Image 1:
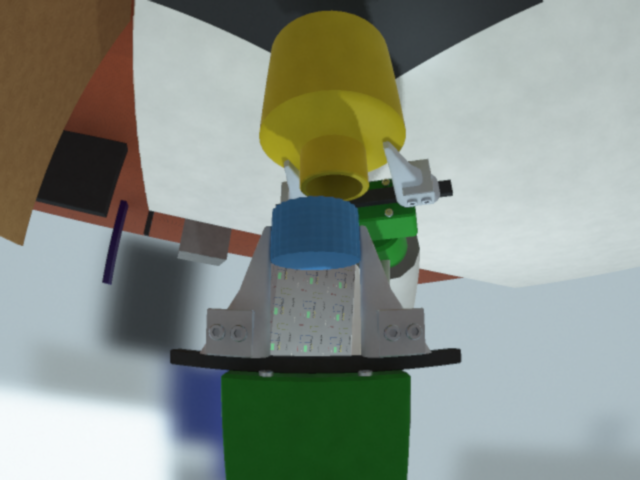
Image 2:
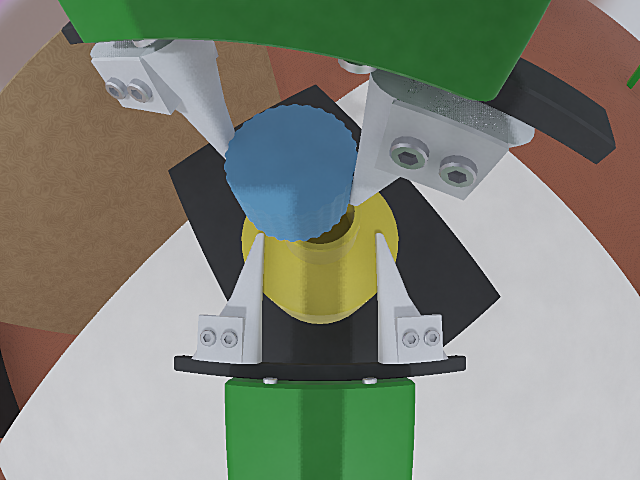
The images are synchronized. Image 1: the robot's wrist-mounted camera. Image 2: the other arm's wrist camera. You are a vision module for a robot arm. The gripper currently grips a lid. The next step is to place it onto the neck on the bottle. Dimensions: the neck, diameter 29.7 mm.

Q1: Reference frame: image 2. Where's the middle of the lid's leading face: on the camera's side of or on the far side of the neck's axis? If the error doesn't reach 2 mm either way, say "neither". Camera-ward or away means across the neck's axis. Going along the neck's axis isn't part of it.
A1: far side
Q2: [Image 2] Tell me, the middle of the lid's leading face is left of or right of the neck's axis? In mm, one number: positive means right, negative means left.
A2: -7.5
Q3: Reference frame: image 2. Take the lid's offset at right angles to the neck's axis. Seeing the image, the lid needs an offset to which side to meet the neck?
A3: The right
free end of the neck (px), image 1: (334, 188)
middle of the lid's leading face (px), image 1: (315, 213)
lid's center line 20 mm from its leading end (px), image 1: (315, 261)
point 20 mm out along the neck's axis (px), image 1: (335, 233)
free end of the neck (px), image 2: (320, 210)
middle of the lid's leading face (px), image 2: (295, 189)
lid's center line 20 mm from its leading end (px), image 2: (290, 154)
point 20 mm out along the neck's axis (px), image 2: (320, 182)
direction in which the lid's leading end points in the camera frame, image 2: [0.00, 0.30, 0.95]
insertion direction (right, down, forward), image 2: [0.00, 0.33, 0.95]
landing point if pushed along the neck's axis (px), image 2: (297, 204)
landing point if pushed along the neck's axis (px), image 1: (315, 188)
